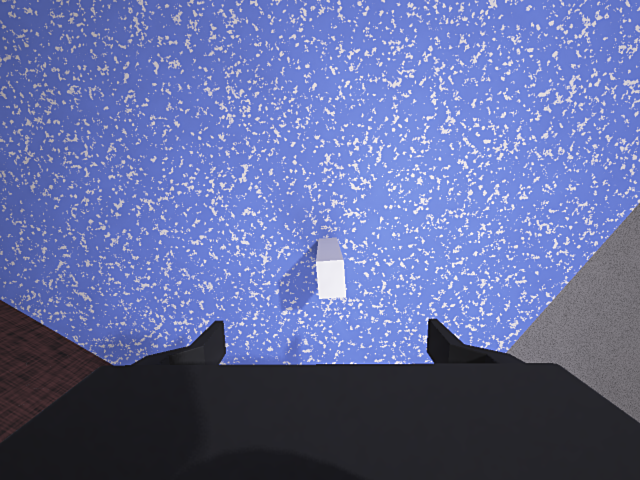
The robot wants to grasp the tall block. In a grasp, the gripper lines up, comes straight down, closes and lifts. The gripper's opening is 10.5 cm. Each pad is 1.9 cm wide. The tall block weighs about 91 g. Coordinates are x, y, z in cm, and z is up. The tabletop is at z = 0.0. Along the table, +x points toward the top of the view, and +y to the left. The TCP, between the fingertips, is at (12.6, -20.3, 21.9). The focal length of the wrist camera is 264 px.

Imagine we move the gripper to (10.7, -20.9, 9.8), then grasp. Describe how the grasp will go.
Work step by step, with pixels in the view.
Open fingertips: (277, 289) and (384, 288)
Their height above the table: 9.8 cm
Way in: clear.
The fingers overlap it by 2.3 cm from their tips.
Width at the pads: 2.4 cm
Once gripped, the pads press on it head-on.
Weight: about 91 g
Center of mass: (329, 262), 1.5 cm horizontally from the middle of where it's gripped
The pads can hold that.
Answer: It's held firmly, and lifts cleanly.

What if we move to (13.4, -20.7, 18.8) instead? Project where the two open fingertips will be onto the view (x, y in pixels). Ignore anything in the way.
(249, 300) and (416, 298)

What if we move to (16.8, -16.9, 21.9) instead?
(151, 258) and (363, 256)

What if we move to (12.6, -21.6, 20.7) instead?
(254, 326) and (441, 324)

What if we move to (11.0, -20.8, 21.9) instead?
(235, 366) and (433, 365)
